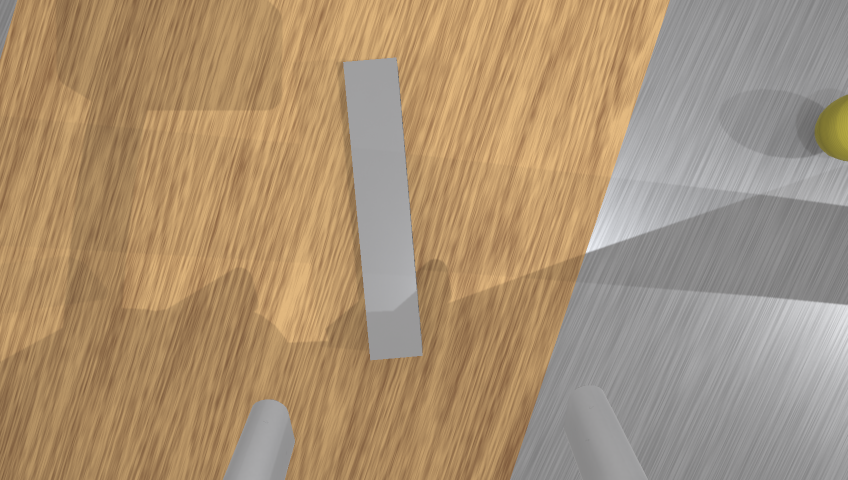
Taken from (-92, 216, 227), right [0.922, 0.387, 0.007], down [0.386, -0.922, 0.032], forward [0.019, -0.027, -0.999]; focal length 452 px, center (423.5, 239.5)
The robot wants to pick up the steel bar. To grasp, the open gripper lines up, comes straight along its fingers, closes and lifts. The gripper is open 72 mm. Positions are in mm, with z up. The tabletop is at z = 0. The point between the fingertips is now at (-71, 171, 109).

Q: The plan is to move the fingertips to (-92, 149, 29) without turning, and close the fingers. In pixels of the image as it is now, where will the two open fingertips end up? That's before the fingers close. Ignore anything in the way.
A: (280, 369) and (443, 362)

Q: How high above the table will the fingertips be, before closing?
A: 29 mm

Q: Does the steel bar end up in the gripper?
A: No

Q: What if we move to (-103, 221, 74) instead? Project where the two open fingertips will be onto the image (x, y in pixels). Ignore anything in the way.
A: (290, 202) and (504, 193)

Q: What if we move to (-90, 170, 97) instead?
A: (241, 379) and (490, 368)
